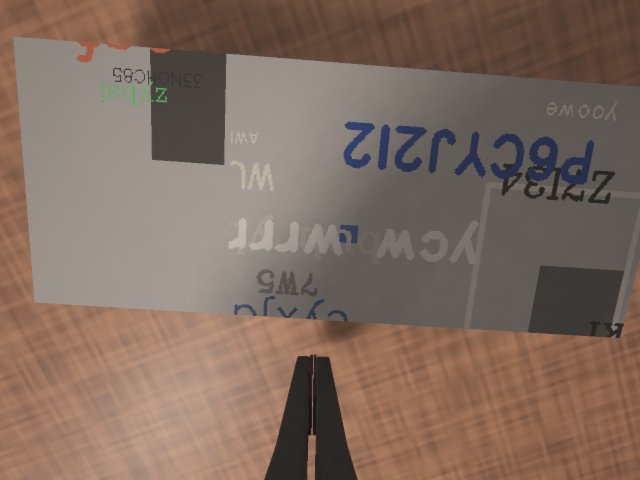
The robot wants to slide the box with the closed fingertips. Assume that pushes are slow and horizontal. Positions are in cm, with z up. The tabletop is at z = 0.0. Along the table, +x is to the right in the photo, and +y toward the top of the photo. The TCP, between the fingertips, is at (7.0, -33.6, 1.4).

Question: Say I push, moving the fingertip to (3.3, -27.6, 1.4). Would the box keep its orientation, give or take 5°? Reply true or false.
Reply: false

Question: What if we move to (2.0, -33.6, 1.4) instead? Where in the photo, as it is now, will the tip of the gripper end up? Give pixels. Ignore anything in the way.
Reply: (170, 373)

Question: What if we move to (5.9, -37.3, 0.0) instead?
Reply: (287, 434)
